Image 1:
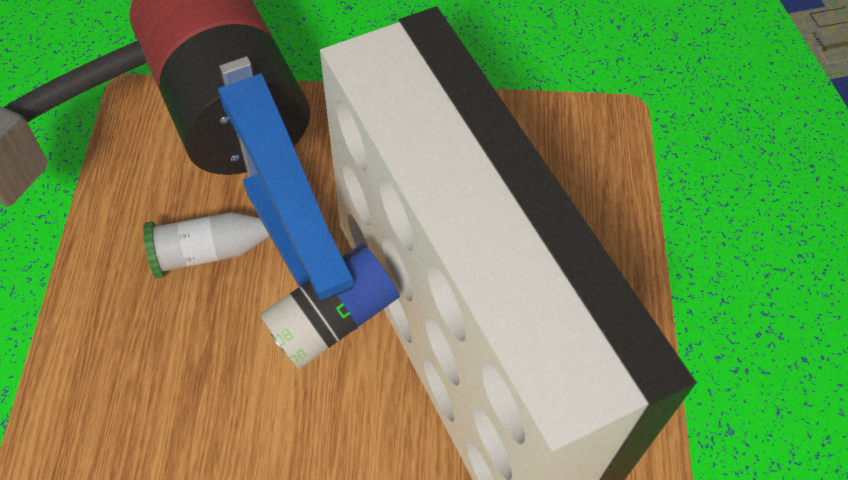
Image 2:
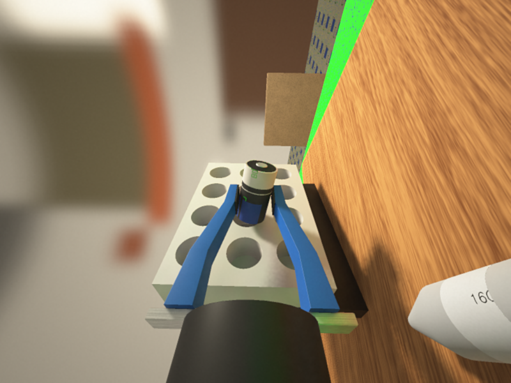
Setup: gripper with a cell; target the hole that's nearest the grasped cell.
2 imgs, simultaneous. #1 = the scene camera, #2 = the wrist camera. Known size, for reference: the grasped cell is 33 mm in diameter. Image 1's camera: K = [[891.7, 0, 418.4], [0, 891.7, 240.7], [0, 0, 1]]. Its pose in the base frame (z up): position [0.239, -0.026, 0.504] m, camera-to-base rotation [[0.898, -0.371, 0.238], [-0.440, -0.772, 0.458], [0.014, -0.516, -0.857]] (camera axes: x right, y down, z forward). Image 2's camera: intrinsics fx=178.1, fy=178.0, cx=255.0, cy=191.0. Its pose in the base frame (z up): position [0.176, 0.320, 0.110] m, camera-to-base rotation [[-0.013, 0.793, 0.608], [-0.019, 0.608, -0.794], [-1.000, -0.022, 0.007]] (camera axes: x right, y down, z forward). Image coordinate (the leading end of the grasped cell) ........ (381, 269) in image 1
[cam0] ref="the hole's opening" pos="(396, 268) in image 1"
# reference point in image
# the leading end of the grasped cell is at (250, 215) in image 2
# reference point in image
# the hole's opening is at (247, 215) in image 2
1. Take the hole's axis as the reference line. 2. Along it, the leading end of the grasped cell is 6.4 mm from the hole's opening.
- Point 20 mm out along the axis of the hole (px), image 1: (359, 283)
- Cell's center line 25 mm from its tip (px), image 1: (339, 299)
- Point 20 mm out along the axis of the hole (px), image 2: (246, 203)
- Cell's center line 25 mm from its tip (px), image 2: (254, 196)
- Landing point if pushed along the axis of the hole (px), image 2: (250, 218)
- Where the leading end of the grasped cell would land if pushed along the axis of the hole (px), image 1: (392, 265)
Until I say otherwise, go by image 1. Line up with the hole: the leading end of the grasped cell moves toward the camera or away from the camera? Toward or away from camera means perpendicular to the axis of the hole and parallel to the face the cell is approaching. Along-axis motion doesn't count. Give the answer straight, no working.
Toward
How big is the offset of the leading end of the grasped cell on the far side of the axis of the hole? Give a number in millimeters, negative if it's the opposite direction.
+6.1
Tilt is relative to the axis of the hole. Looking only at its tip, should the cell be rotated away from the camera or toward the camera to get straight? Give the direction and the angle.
Away from the camera, 5°
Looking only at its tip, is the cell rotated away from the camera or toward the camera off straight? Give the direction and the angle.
Toward the camera, 5°
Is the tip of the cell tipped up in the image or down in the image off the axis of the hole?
Up
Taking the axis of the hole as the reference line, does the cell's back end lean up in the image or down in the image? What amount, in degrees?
13° down
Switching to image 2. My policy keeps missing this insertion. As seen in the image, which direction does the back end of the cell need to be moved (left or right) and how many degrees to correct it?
Left, 11 degrees
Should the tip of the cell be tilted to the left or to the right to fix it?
The tip should be tilted to the right.
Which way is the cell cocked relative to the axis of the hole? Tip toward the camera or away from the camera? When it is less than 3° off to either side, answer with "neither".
Toward
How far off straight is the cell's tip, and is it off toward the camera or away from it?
8°, toward the camera
